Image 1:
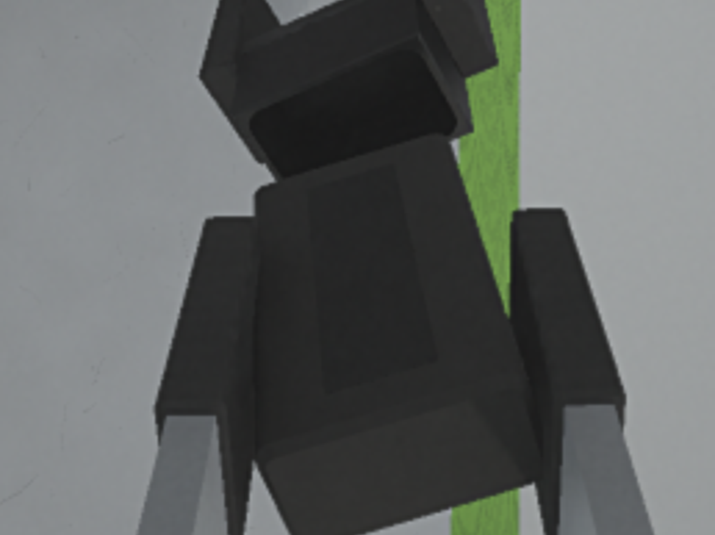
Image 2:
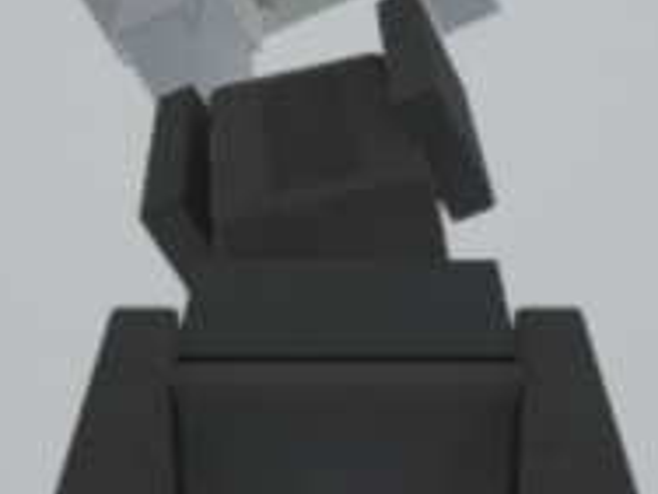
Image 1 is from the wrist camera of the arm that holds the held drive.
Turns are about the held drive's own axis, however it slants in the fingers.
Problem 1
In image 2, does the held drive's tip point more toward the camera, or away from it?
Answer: toward
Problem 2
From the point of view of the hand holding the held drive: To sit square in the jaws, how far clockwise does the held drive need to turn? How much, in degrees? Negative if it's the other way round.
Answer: 14
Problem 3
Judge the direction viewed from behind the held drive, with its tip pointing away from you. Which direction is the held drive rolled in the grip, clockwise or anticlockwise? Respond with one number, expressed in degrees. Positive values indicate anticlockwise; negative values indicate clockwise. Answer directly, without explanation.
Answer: 14
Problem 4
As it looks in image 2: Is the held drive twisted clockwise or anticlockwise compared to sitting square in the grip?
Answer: clockwise
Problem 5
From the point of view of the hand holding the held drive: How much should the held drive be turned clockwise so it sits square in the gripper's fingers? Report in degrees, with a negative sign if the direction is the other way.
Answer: 14
